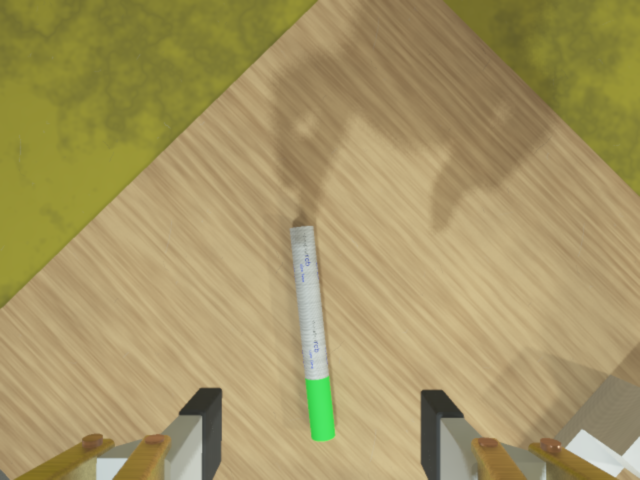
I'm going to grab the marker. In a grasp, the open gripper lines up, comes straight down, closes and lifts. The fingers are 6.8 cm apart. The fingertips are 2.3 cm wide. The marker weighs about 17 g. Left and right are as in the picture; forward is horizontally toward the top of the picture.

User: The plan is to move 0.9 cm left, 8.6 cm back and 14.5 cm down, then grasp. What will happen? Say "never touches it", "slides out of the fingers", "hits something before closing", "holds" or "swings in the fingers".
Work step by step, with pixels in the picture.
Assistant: Open fingertips: (257, 466) and (358, 467)
Their height above the table: 0.4 cm
Way in: clear.
Between the pads: nothing. They close 1.0 cm to the side of it.
Answer: never touches it
